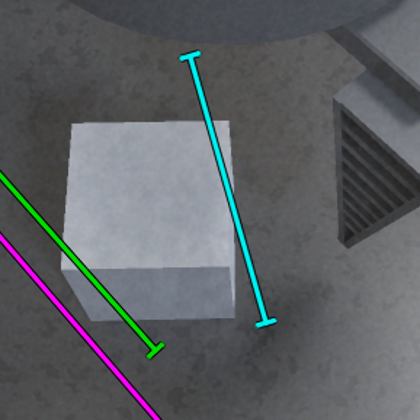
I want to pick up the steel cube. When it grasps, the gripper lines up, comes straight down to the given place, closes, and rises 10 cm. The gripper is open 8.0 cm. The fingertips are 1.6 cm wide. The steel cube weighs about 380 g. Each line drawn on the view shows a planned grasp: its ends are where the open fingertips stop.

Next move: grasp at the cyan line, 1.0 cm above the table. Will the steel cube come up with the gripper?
Yes
